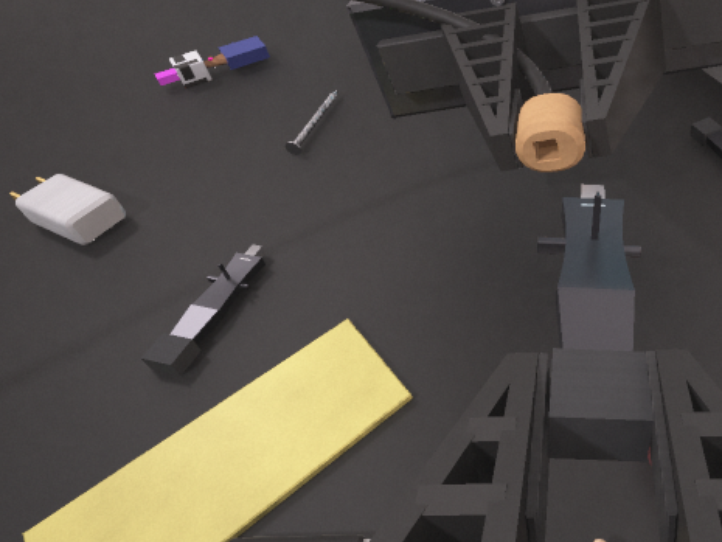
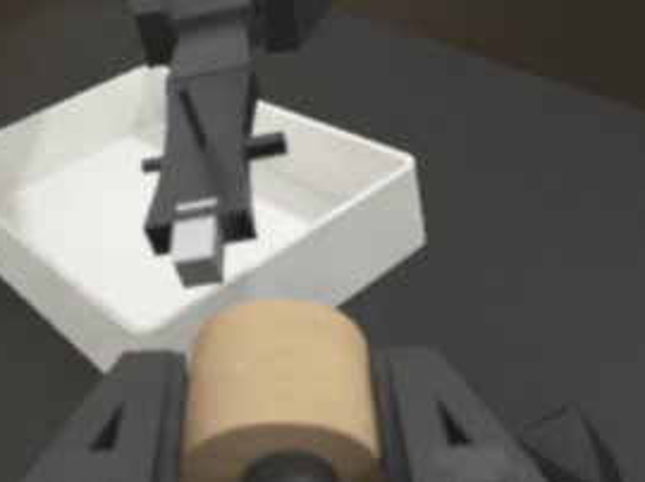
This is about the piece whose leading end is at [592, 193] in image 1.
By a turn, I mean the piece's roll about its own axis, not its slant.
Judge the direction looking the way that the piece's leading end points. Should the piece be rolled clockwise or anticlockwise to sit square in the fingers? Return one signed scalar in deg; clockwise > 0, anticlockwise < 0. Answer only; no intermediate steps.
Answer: -5
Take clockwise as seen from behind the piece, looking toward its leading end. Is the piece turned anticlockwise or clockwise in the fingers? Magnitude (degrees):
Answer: Clockwise, 5 degrees
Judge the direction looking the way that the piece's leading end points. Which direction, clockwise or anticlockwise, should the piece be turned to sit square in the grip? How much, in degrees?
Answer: Anticlockwise, 5 degrees
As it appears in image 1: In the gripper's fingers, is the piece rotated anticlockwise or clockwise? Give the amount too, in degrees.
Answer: Clockwise, 5 degrees
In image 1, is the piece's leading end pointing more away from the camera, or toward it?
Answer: Away
